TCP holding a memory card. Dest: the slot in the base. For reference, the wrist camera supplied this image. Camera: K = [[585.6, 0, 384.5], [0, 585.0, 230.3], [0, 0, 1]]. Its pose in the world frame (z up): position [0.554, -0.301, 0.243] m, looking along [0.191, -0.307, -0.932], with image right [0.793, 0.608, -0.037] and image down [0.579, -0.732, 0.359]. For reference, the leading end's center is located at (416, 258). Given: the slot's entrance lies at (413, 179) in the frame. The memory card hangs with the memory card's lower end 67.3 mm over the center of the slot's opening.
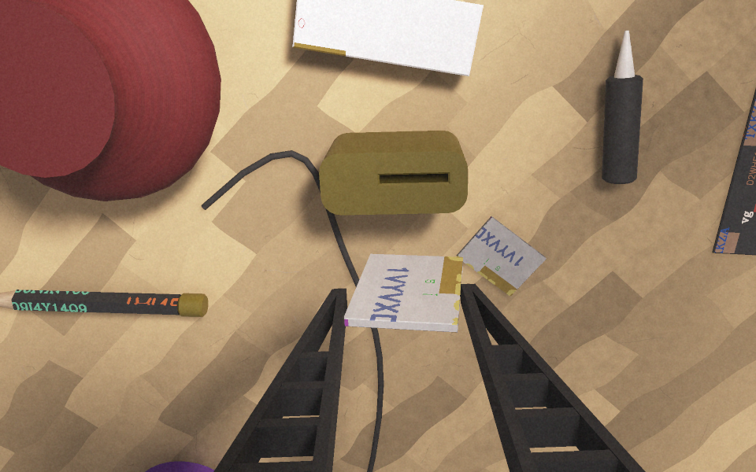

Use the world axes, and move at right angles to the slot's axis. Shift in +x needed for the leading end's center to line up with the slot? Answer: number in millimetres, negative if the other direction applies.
-1
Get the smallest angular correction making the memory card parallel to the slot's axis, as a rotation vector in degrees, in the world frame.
[-6, 4, 0]
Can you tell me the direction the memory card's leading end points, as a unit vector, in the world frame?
[0.07, 0.11, -0.99]
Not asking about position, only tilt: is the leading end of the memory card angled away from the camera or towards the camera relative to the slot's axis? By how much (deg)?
towards, 2 degrees
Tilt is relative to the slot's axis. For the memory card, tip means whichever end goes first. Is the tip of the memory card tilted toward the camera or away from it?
toward
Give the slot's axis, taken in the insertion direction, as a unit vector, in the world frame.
[0.00, 0.00, -1.00]
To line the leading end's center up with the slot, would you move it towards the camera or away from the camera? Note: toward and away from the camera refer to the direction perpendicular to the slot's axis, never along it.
towards
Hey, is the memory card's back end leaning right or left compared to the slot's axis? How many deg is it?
left, 7 degrees
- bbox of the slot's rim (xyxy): [379, 174, 448, 184]
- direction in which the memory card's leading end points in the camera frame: [0.16, -0.39, 0.91]
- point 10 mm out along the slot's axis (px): (413, 187)
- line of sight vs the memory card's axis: 27 degrees
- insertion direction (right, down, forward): [0.04, -0.36, 0.93]
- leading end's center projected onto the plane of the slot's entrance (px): (414, 184)
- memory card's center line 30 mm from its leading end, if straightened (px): (418, 316)
